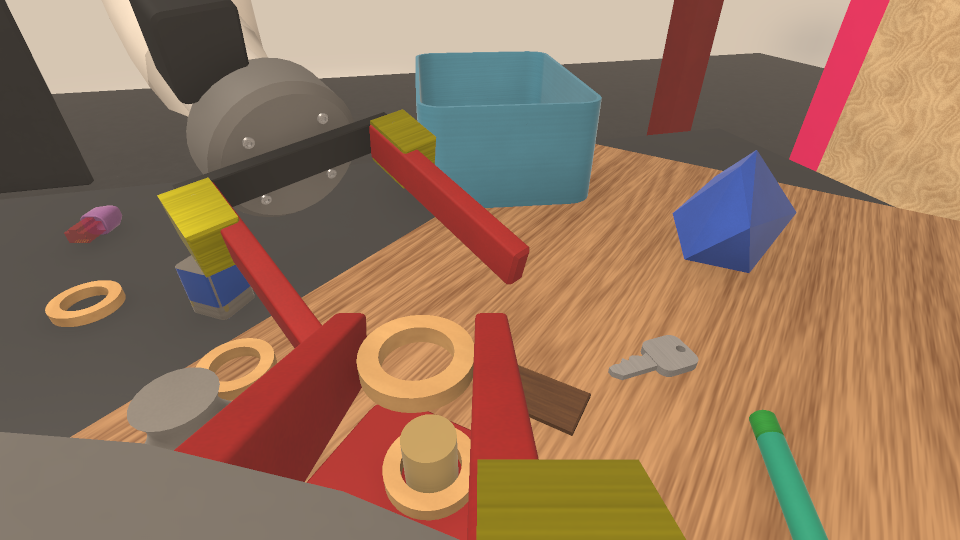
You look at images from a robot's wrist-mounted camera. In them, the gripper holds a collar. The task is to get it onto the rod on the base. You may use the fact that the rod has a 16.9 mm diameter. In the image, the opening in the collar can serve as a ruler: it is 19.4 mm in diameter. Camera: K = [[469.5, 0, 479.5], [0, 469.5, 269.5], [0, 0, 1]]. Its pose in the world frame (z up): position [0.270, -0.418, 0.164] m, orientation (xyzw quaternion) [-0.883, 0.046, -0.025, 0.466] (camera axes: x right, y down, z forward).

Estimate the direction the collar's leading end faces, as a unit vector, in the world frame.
[0.00, -0.01, -1.00]

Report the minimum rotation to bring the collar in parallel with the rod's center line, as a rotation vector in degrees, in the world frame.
[0, 0, 0]

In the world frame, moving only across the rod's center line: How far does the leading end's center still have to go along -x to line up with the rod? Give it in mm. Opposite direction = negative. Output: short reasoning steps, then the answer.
Move right ≈ 1.0 mm, along [1.00, 0.07, 0.00]
Move to the far side ≈ -0.4 mm, along [-0.07, 1.00, 0.00]
x: 1.0 × 1.0 + -0.4 × -0.07 = 1.0 mm
So: -1.0

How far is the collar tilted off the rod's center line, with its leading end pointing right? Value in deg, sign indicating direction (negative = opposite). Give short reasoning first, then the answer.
Leading end at x=418, y=367
10 mm back along its center line: x=415, y=338
If it were straight, that would be at x=415, y=339
The difference has a component of 0.2 px right
At about 4.04 px/mm, that's 0.2 / 4.04 = 0.0 mm
Its tail end leans asin(0.0 / 10) = 0° that way
So: 0

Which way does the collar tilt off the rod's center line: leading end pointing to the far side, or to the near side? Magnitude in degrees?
0°

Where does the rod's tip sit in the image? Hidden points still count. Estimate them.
x=428, y=437

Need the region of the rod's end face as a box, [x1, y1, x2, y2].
[399, 414, 456, 462]

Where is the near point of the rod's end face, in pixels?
x=431, y=462

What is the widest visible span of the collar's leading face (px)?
116 px

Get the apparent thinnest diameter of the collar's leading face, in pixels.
83 px

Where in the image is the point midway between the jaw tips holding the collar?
x=421, y=345

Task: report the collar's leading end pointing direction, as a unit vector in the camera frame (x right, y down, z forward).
[0.00, 0.83, 0.56]

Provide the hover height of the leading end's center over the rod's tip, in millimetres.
29.2 mm

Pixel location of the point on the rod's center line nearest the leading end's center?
x=421, y=367

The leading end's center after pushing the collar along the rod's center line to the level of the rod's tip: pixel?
x=425, y=436

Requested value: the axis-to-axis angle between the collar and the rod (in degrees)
0°
